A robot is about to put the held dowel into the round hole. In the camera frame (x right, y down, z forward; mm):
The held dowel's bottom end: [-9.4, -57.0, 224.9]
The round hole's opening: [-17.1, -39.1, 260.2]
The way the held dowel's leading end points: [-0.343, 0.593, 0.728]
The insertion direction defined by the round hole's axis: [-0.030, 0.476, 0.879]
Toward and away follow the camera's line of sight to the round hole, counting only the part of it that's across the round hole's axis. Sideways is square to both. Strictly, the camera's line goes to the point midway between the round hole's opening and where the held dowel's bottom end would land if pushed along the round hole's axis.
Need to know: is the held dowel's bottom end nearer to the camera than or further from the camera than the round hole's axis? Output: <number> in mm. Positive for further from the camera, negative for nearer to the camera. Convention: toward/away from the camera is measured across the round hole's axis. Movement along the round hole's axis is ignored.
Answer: -1.4
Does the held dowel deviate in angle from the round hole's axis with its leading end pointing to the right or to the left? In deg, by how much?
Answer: 19 degrees left
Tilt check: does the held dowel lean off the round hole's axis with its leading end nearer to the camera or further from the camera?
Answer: nearer
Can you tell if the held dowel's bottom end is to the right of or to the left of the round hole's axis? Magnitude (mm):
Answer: 6.4 mm right
